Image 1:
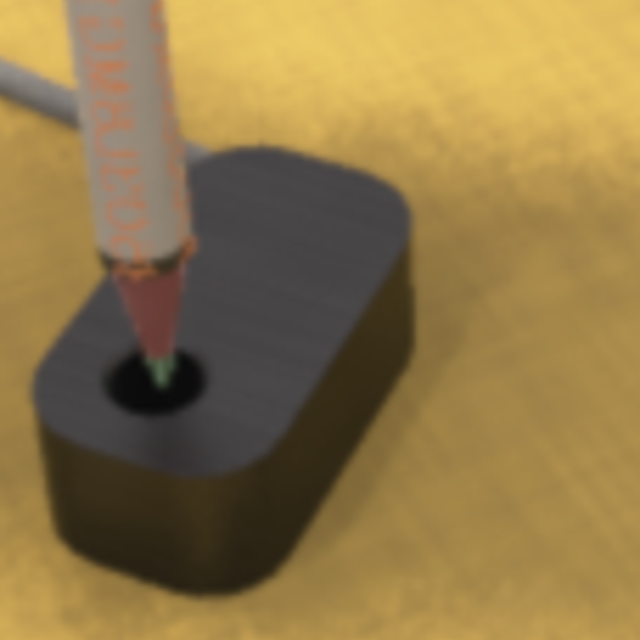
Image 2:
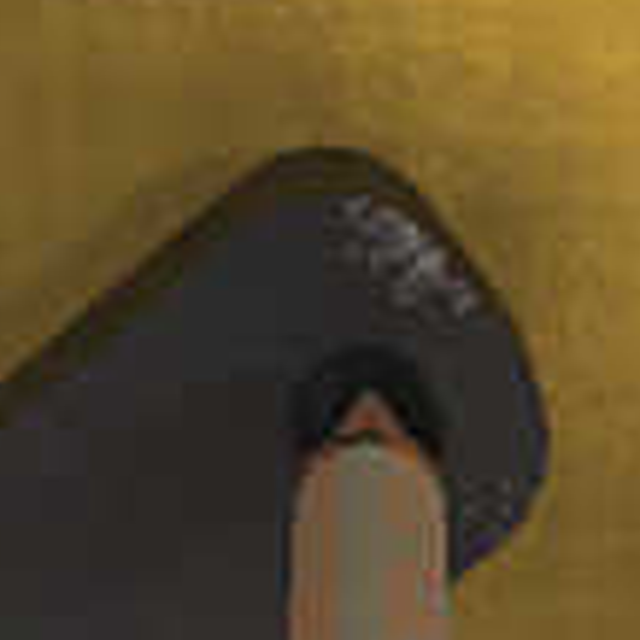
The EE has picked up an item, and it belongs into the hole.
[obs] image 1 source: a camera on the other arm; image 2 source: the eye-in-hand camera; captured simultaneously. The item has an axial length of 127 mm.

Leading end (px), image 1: [163, 382]
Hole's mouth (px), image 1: [156, 376]
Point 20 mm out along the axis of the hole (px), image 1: [143, 255]
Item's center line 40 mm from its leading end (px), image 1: [126, 95]
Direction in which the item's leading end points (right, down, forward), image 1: [0.06, 0.87, 0.48]
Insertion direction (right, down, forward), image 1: [0.02, 0.79, 0.61]
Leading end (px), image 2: [369, 397]
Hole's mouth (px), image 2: [365, 430]
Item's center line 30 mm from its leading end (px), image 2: [369, 566]
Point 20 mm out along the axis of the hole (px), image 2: [375, 499]
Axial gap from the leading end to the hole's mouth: 2.0 mm
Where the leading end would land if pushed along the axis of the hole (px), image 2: [369, 391]
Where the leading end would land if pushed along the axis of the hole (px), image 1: [164, 393]
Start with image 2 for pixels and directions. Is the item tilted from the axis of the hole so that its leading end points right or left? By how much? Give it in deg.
Right, 2°
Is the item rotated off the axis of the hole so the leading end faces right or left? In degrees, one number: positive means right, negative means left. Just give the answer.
2
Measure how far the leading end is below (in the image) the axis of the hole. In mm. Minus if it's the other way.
-3.1
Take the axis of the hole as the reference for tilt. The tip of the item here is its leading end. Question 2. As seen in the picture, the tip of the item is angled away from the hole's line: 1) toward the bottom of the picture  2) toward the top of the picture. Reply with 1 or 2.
2
